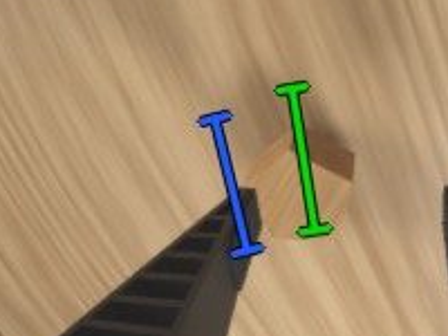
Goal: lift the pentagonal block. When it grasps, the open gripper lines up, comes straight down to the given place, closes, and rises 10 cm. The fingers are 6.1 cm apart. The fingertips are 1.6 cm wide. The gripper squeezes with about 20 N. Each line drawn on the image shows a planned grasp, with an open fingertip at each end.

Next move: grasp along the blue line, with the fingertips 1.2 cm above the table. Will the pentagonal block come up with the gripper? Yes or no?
No
